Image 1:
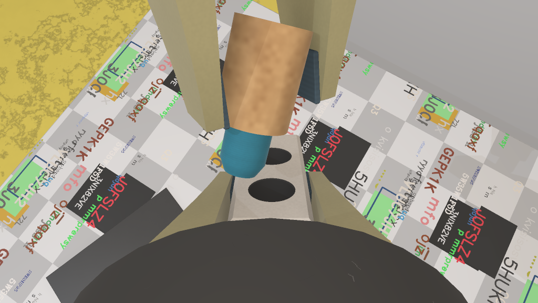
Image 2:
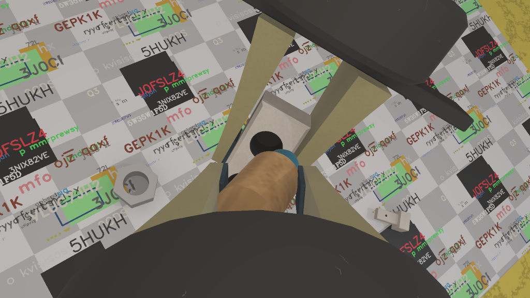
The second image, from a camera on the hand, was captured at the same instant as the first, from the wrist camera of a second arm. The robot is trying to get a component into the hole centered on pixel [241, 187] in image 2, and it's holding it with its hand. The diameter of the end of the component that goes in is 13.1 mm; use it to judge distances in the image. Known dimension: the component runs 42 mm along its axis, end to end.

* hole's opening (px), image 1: (271, 155)
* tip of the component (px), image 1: (240, 171)
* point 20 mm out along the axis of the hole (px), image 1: (271, 101)
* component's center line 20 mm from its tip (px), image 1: (255, 103)
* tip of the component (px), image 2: (286, 160)
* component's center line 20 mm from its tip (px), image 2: (268, 183)
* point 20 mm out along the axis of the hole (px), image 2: (232, 212)
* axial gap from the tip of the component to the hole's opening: 7.2 mm
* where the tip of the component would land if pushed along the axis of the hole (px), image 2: (287, 152)
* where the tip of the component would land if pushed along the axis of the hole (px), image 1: (240, 193)

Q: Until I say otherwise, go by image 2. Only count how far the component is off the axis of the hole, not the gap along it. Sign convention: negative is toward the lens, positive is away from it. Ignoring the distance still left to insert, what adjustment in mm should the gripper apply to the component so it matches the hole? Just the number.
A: 22.0

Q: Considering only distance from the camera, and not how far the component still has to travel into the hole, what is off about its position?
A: It is too close to the camera

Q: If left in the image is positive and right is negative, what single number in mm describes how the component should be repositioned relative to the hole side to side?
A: +15.9 mm

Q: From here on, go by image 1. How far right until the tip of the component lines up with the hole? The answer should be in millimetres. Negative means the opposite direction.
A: 10.0
